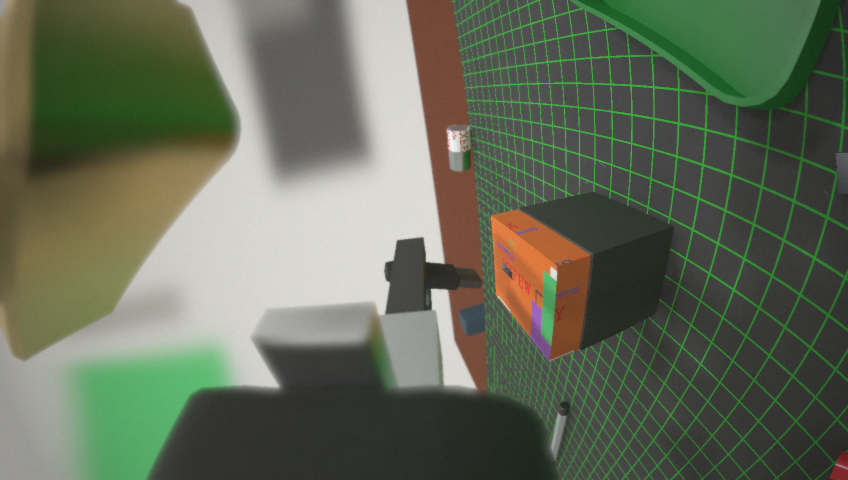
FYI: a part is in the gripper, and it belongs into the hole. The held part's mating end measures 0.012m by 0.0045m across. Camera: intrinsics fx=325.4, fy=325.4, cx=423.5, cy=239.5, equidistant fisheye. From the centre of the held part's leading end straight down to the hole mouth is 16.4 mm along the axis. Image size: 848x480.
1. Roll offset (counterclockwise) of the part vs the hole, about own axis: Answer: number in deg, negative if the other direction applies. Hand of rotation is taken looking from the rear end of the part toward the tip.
-3

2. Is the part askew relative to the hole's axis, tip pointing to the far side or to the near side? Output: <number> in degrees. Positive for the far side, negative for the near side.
11

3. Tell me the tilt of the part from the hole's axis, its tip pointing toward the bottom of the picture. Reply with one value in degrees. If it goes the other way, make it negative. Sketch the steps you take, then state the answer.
Tip at (477, 278)
30 mm back along its center line: (418, 274)
If it were straight, that would be at (418, 294)
The difference has a component of 19.0 px toward the top of the picture
At about 2.14 px/mm, that's 19.0 / 2.14 = 8.9 mm
Its rear end leans asin(8.9 / 30) = 17° that way, so its tip points toward the bottom of the picture
=> 17

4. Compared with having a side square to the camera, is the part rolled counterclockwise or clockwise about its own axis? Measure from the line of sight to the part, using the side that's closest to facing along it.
clockwise

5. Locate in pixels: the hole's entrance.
(507, 270)

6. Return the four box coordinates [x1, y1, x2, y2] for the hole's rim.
[502, 261, 512, 280]

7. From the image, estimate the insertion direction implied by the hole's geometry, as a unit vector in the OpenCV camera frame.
[0.96, -0.22, 0.14]

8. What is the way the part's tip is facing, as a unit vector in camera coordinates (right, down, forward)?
[0.96, 0.11, 0.26]

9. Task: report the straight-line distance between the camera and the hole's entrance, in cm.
16.6 cm

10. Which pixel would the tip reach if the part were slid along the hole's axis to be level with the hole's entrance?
(507, 270)
